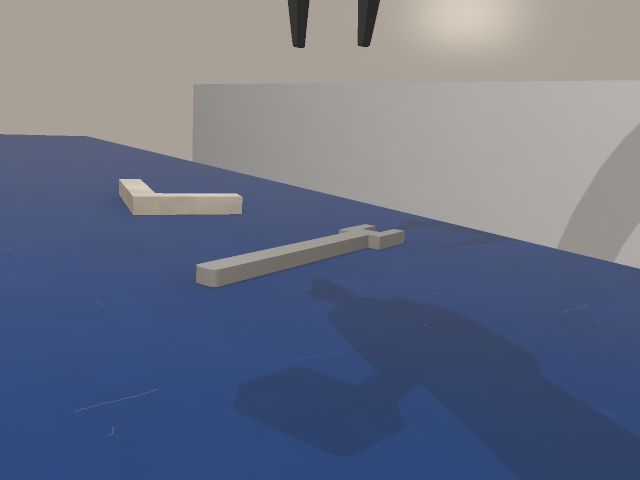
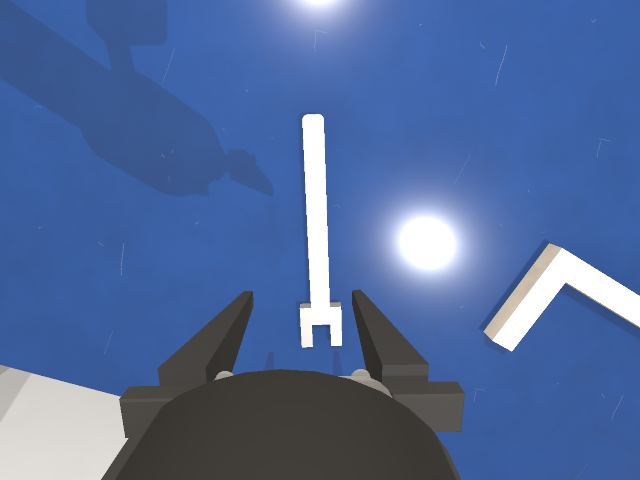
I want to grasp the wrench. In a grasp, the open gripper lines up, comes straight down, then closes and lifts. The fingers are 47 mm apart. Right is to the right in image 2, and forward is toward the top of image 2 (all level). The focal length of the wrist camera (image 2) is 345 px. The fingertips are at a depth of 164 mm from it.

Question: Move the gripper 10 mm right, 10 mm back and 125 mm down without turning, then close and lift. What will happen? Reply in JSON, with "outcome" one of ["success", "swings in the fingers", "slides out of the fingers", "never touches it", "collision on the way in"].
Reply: {"outcome": "never touches it"}

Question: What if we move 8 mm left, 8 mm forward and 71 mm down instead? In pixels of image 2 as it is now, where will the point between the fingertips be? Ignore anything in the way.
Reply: (293, 244)

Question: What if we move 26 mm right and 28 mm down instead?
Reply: (350, 277)

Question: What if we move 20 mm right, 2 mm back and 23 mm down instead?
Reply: (340, 283)

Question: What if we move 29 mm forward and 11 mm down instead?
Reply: (302, 233)
